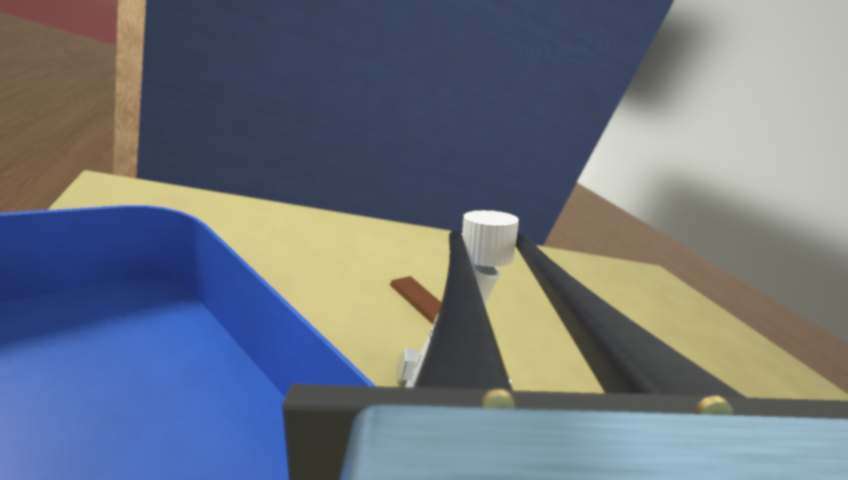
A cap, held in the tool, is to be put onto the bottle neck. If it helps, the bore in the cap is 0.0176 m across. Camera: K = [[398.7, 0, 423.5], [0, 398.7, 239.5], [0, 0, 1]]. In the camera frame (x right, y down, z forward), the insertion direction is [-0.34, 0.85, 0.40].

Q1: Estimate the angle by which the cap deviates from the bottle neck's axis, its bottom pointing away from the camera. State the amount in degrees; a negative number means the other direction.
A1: -1.0

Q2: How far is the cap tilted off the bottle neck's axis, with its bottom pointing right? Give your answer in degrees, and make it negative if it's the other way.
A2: 18.9

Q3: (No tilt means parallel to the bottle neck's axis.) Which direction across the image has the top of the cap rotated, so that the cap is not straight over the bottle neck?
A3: Left

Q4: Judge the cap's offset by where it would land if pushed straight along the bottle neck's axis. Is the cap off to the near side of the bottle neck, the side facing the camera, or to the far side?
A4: near

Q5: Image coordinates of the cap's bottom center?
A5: x=487, y=256

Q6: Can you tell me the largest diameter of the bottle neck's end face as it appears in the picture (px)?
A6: 36

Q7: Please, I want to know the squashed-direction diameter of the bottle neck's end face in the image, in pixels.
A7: 14

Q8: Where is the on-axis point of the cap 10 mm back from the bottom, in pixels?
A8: x=489, y=235

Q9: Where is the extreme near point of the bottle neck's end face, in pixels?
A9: x=480, y=273

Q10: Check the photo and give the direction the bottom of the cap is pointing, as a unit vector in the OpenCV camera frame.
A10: [-0.03, 0.95, 0.31]

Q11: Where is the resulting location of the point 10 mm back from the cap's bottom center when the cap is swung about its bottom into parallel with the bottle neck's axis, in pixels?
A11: x=496, y=237

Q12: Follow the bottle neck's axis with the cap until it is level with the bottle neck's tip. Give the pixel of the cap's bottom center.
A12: x=481, y=268
